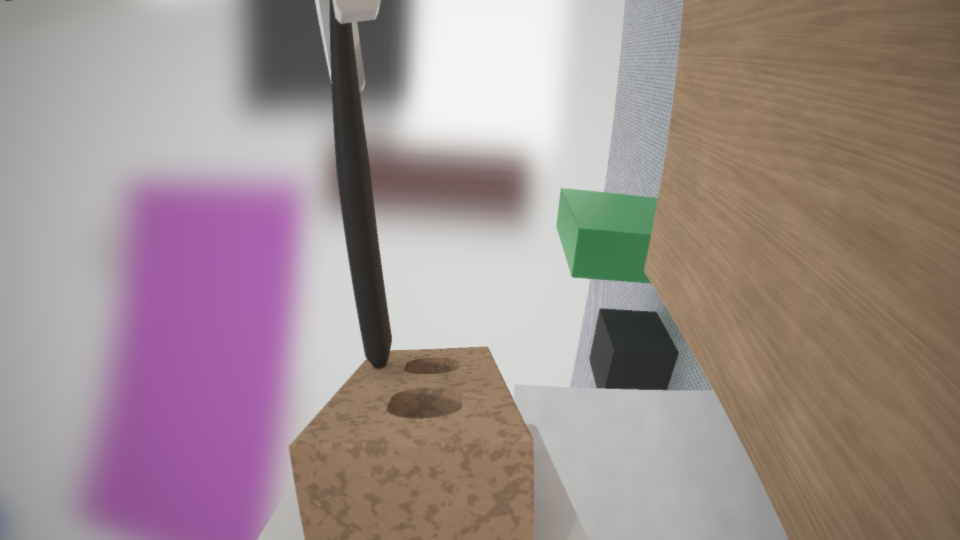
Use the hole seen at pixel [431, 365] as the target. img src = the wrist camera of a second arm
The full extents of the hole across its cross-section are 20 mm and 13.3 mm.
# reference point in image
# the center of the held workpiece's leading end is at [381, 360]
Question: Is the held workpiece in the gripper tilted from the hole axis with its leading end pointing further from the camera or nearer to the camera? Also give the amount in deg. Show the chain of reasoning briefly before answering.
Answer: If it were straight, the held workpiece would be seen about 79° from end-on
It's seen about 59° from end-on
Its rear end leans 79 - 59 = 20° nearer to the camera, so its leading end points further from the camera
=> Further, 20°
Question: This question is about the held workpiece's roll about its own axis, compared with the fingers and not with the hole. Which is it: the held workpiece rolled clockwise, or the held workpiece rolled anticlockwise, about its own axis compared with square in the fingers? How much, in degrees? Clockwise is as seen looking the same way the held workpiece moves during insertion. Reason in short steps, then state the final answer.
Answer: Across its leading end, its midline runs from [374, 360] to [387, 360]
Square in the fingers, that would run from [374, 362] to [387, 359]
So it's rolled about 20° clockwise
=> Clockwise, 20°
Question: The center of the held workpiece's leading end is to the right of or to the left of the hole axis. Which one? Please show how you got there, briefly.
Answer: Leading end at [381, 360], hole at [431, 365]
Gap along the axis ≈ 1.4 mm
Pushed straight in, it lands at [381, 366]
Its miss has a component of 50.0 px to the left
Scale that way ≈ 4.02 px/mm
Offset = 50.0 / 4.02 = 12.4 mm
=> Left
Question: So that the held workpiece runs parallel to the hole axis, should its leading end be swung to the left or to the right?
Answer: Left
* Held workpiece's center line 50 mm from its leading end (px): [352, 157]
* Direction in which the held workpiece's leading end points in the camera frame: [0.05, 0.93, 0.36]
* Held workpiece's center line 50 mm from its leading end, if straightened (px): [373, 160]
